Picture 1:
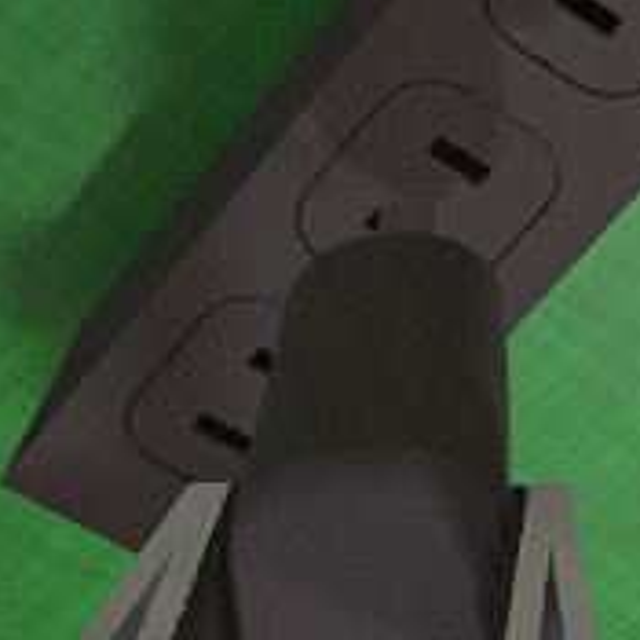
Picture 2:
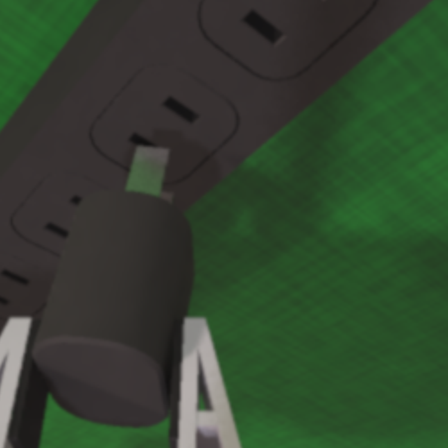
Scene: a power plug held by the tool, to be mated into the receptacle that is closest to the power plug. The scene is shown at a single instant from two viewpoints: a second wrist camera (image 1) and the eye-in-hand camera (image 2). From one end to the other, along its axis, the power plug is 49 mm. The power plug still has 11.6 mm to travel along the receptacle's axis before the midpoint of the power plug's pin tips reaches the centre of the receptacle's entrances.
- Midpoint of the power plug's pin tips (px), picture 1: [414, 255]
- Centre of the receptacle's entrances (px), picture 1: [427, 198]
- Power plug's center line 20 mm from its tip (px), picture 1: [400, 377]
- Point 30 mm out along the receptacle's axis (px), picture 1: [385, 382]
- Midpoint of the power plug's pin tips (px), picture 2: [156, 171]
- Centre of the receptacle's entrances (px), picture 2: [163, 129]
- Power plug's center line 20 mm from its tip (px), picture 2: [137, 250]
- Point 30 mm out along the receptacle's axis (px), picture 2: [147, 238]
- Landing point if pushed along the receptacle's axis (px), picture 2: [162, 132]
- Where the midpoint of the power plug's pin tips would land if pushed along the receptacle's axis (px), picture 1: [428, 193]
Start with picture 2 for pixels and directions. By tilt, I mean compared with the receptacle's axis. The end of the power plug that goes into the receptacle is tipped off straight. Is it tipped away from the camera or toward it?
toward
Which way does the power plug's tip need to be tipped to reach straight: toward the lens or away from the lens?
Away from the lens, by 4°.
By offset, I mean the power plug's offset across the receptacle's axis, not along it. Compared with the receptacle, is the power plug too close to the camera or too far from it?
Too far
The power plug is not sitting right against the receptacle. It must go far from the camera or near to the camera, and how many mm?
Near to the camera, by 1 mm.
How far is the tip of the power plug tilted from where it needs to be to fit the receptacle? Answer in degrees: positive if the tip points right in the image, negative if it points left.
+4°
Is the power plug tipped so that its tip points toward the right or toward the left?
Its tip points toward the right.
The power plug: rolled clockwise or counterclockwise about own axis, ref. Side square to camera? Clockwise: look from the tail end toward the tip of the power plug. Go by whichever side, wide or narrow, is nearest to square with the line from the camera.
Counterclockwise
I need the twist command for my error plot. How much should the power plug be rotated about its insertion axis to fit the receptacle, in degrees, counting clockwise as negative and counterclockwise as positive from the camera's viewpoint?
-39°
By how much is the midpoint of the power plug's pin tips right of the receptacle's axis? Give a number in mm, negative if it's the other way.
0
